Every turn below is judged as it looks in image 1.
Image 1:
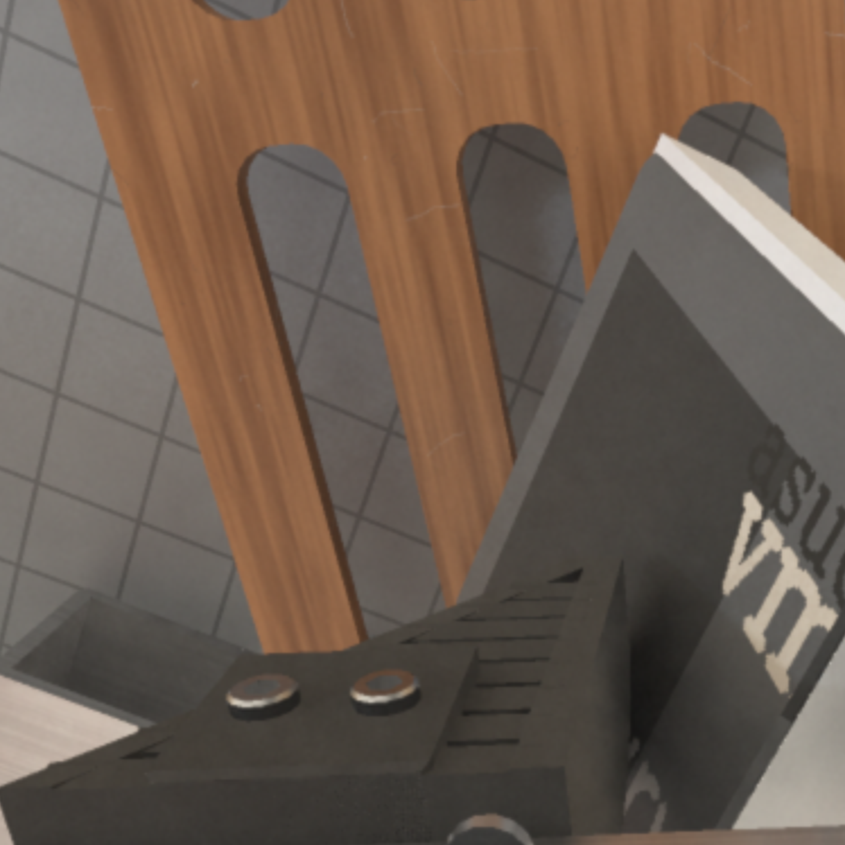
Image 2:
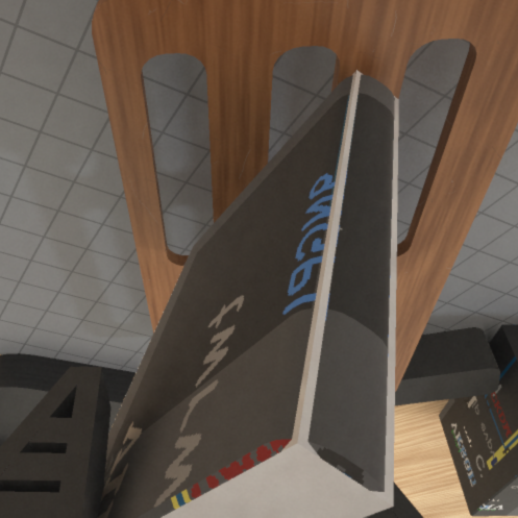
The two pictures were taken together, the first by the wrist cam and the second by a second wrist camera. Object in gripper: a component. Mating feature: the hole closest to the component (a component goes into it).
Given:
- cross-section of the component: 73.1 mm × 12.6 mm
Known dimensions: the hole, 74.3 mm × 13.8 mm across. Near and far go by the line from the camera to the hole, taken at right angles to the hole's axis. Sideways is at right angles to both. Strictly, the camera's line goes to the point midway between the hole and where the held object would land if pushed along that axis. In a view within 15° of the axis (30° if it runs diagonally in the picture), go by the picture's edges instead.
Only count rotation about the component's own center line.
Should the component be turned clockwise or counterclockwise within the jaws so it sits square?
Counterclockwise

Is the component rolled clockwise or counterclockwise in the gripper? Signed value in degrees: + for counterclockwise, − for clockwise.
-29.3
